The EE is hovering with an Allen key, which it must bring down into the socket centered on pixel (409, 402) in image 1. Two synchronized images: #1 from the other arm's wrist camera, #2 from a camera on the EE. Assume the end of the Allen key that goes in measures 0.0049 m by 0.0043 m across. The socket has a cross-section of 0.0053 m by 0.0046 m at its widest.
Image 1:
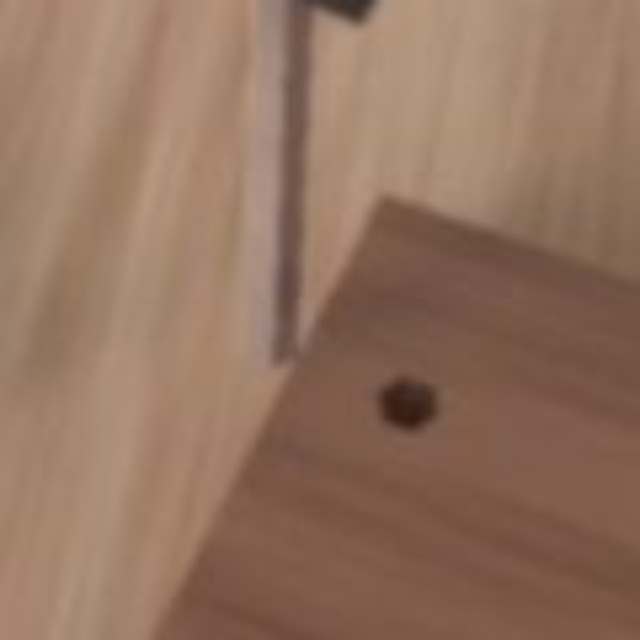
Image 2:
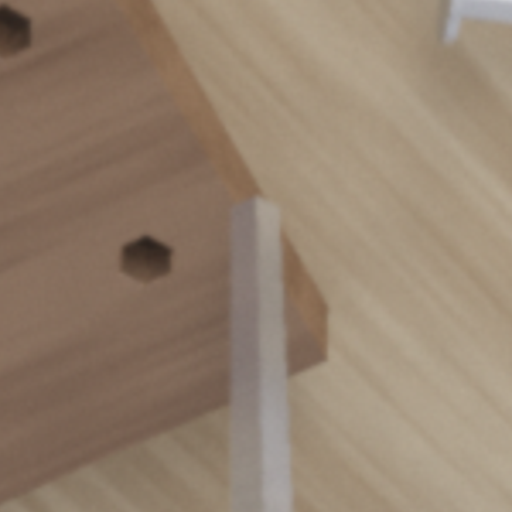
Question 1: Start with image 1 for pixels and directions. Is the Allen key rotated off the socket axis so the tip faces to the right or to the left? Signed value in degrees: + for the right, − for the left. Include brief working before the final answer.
Tip at (269,349)
30 mm back along its center line: (279,86)
If it were straight, that would be at (251,131)
The difference has a component of 30.0 px to the right
At about 13.65 px/mm, that's 30.0 / 13.65 = 2.2 mm
Its tail end leans asin(2.2 / 30) = 4° that way, so its tip points to the left
Final answer: -4
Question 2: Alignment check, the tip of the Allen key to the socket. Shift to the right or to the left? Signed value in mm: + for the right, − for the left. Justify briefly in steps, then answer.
Tip at (269,349), socket at (409,402)
Gap along the axis ≈ 2.3 mm
Pushed straight in, it lands at (270,363)
Its miss has a component of 136.7 px to the left
Scale that way ≈ 12.48 px/mm
Offset = 136.7 / 12.48 = 11.0 mm
Final answer: 11.0
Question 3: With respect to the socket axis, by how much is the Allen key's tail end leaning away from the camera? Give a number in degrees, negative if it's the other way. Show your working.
If it were straight, the Allen key would be seen about 32° from end-on
It's seen about 40° from end-on
Its tail end leans 40 - 32 = 8° further from the camera, so its tip points nearer to the camera
Final answer: 8
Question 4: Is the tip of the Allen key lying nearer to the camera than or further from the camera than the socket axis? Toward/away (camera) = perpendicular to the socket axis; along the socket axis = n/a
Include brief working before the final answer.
Image 1: tip at (269,349), socket at (409,402)
Image 2: tip at (254,215), socket at (145,261)
Let g be the gap along the axis, d the offset away from image 1's camera, and s the offset to the right in image 1
s ≈ -11.0 mm
In image 1 it looks 4.4 mm out along the axis: 0.51 g + 0.86 d + 0.04 s = 4.4
In image 2 it looks 8.7 mm across the axis (right is positive): 0.9 d - 0.45 s = 8.7
Solving: g = 2.5 mm, d = 4.2 mm
Final answer: further
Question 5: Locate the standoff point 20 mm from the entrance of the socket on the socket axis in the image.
(406,265)
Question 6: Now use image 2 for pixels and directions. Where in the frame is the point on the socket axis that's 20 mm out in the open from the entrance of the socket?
(116,402)
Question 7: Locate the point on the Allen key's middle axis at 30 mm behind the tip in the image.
(260,480)
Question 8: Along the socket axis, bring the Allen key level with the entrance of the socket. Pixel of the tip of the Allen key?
(255,201)
